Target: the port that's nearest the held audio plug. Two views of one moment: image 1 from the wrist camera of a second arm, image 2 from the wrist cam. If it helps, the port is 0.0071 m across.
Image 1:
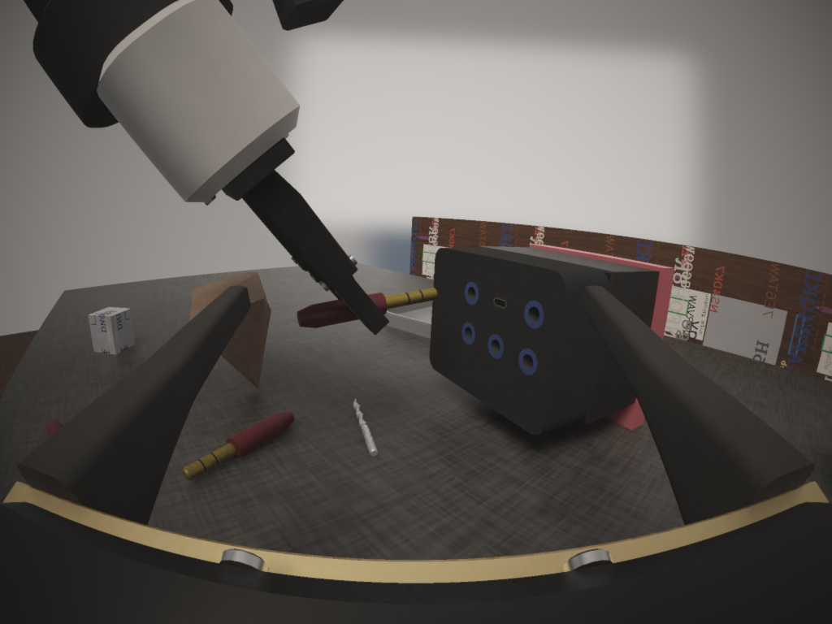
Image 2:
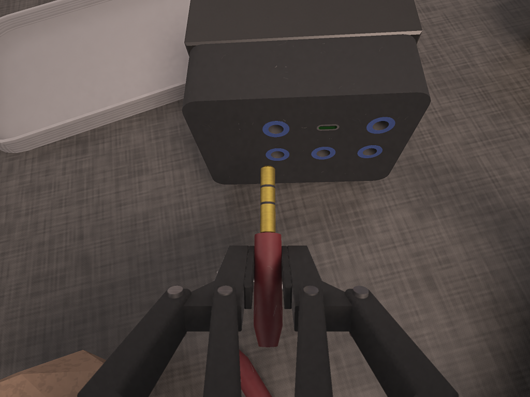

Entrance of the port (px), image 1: (471, 293)
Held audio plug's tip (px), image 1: (435, 293)
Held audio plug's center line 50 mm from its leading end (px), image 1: (343, 310)
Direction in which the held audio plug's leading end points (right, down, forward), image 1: [0.88, -0.18, 0.44]
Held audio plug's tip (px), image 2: (267, 167)
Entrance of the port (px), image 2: (275, 129)
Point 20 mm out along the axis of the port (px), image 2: (276, 167)
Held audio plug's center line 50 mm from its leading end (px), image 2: (268, 285)
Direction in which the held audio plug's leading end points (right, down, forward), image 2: [0.00, -0.95, 0.32]
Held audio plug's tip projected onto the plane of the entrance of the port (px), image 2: (267, 129)
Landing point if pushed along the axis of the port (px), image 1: (467, 291)
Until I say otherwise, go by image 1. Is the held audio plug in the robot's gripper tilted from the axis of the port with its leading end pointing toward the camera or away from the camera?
Toward
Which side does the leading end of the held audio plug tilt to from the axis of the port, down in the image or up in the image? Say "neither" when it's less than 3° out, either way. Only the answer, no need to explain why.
Up
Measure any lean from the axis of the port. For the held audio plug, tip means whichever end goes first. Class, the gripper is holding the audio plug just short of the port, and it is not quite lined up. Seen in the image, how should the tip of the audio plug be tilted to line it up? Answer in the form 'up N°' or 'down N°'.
down 6°
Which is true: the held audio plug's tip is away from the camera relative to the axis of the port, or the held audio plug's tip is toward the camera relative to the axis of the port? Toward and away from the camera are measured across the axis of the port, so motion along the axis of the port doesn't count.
Away
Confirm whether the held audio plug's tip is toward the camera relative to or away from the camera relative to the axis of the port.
Away
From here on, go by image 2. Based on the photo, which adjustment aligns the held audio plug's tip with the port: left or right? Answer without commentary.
Right
